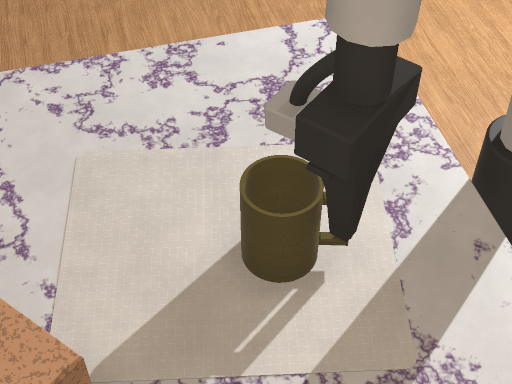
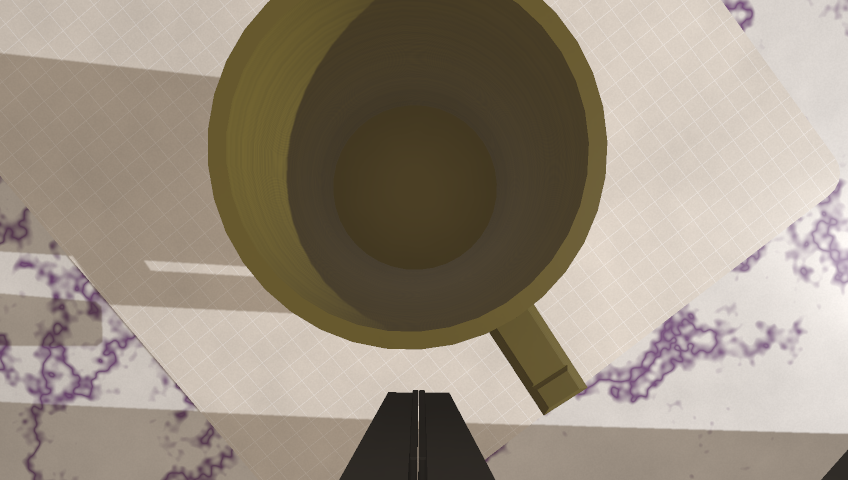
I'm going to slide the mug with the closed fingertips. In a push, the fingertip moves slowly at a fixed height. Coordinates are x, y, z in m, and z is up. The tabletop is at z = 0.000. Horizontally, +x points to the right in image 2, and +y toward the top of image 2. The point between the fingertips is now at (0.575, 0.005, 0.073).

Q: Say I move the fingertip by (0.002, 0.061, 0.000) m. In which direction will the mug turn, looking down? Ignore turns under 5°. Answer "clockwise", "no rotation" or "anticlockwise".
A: no rotation

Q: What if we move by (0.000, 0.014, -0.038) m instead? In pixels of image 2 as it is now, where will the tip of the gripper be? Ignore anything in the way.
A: (419, 328)

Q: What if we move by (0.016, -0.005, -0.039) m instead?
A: (465, 381)

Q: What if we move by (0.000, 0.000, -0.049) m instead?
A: (419, 357)
